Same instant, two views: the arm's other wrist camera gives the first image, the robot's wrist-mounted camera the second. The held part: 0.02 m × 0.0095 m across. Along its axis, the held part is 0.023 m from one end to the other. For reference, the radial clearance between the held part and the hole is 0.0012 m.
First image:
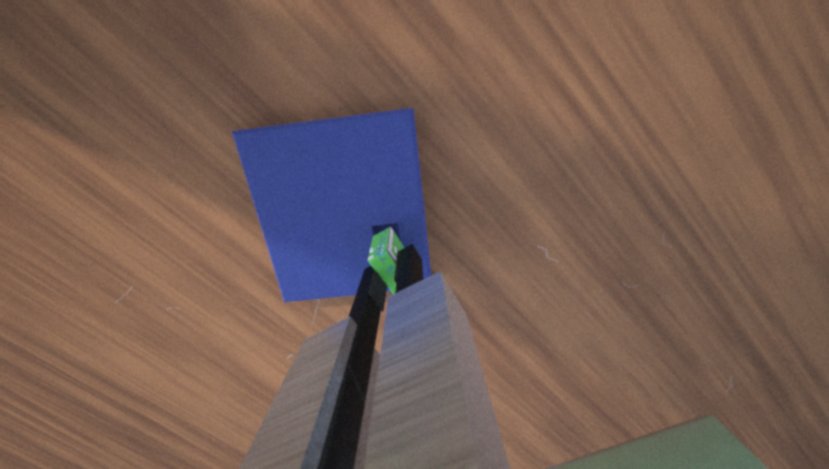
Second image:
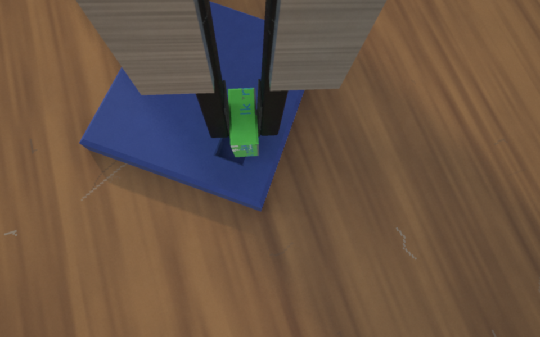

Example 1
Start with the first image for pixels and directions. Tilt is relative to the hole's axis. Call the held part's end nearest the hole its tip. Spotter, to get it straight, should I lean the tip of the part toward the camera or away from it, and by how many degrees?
Away from the camera, 7.6°
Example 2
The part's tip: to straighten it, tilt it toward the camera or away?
Away, by 7.6°.
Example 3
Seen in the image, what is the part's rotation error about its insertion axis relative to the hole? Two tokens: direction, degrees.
anticlockwise 23.1
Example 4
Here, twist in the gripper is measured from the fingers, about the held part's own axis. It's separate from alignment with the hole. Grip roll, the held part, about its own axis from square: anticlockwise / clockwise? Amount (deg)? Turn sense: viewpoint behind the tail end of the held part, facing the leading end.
Anticlockwise, 0.1°
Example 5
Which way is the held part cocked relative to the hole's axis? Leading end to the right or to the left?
Left
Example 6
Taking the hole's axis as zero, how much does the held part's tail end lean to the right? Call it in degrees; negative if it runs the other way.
+3.2
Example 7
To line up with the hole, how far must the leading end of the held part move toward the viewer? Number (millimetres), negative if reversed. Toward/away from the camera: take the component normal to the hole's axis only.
-1.8
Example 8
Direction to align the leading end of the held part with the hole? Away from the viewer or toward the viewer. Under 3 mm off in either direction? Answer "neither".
neither
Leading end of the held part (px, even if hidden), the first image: (393, 247)
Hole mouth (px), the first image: (388, 247)
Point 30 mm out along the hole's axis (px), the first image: (381, 274)
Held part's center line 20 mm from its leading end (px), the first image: (391, 270)
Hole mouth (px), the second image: (238, 135)
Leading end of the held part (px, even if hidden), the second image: (245, 132)
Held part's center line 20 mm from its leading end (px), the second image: (243, 118)
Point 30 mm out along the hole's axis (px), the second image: (236, 101)
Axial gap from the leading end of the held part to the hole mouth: 3.5 mm
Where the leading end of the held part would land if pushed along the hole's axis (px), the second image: (245, 135)
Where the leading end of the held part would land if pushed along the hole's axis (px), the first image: (393, 244)
